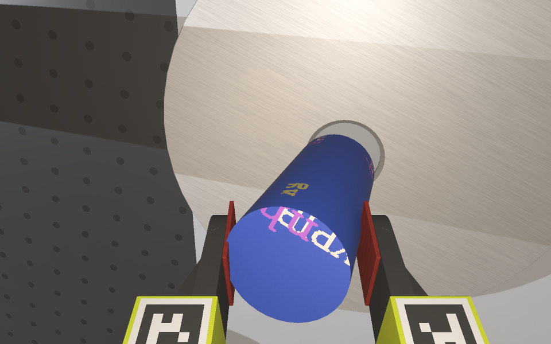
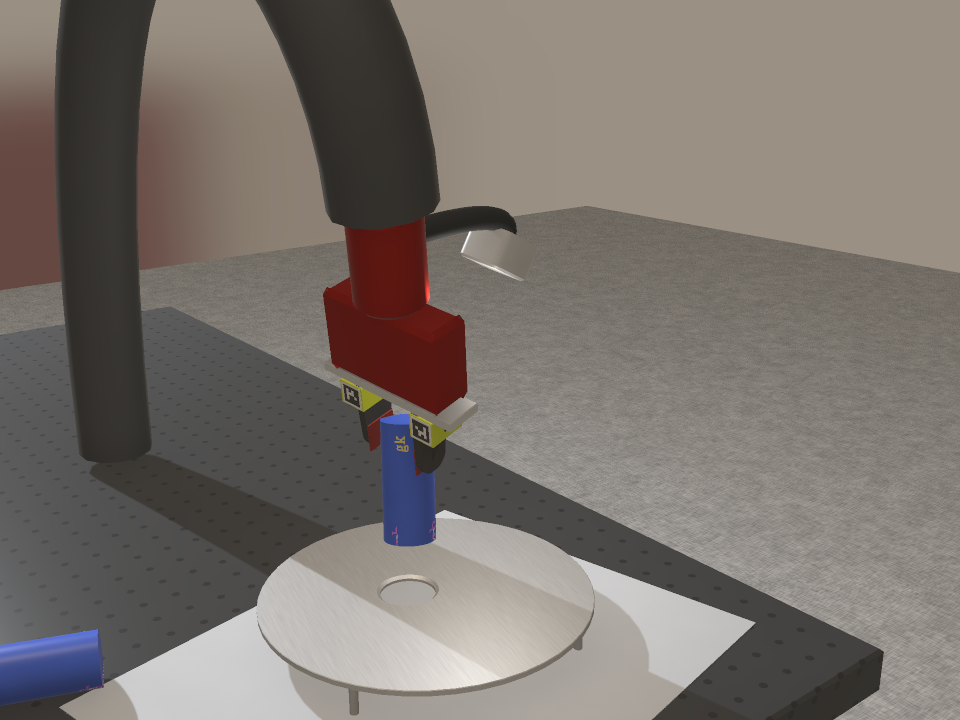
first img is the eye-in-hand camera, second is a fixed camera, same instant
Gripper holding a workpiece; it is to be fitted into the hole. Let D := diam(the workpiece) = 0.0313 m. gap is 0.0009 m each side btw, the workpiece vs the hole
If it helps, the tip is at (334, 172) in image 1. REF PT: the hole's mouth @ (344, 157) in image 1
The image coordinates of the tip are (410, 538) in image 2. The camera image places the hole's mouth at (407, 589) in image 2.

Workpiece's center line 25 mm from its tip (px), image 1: (322, 195)
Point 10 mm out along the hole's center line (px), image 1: (343, 166)
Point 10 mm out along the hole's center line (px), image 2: (407, 574)
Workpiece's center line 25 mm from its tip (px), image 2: (408, 497)
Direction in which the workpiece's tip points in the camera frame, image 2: [0.02, 0.99, 0.15]
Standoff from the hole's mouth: 30.6 mm
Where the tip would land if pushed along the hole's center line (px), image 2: (411, 583)
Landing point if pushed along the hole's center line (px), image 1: (338, 144)

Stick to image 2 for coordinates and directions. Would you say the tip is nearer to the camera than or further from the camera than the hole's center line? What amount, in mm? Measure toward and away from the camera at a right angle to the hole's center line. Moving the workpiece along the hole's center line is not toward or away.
6.9 mm further

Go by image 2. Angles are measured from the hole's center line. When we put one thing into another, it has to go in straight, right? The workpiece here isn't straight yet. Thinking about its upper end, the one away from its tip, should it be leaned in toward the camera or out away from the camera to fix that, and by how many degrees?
In toward the camera, 9 degrees.

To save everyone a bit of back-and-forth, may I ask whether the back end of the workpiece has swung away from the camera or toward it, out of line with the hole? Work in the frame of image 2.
Away

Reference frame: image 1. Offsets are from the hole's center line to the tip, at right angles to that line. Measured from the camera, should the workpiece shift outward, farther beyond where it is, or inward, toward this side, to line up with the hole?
Outward

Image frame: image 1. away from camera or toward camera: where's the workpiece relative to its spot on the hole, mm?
toward camera, 6.4 mm

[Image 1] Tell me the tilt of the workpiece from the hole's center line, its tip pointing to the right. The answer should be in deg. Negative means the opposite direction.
7

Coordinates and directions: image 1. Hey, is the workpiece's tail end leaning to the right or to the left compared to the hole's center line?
Left
